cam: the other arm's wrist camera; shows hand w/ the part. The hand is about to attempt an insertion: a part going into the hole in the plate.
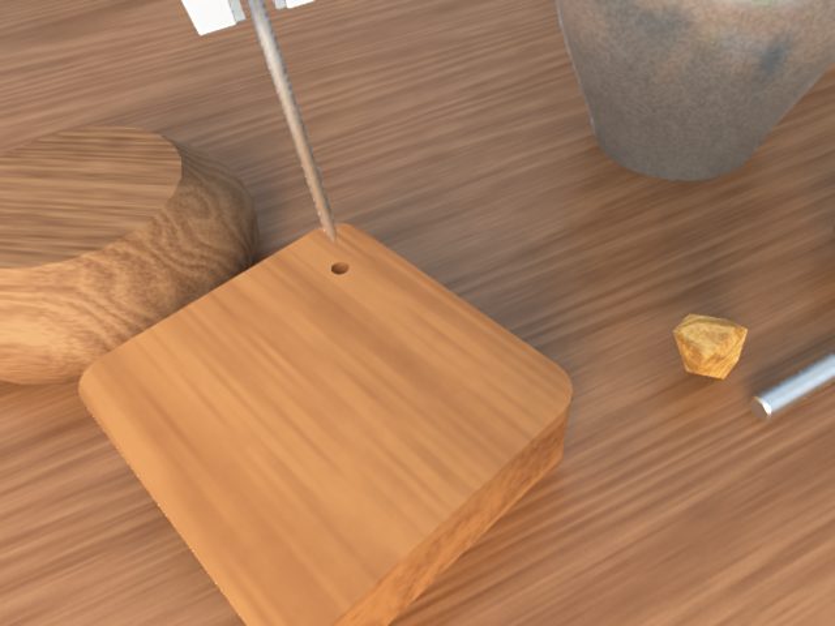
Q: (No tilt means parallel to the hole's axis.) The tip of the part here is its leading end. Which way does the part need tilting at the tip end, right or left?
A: Left
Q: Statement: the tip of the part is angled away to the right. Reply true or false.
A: true
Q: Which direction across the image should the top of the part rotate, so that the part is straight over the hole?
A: Right
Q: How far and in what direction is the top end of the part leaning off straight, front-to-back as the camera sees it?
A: 2° away from the camera
